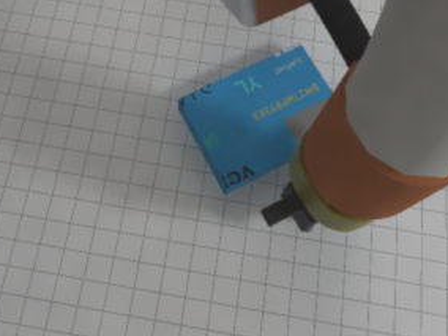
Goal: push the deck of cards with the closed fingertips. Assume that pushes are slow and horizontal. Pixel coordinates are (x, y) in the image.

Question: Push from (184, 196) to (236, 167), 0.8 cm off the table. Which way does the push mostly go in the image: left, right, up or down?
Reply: right

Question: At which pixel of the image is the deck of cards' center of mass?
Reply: (263, 116)

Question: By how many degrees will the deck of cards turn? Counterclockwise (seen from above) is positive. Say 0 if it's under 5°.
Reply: 8
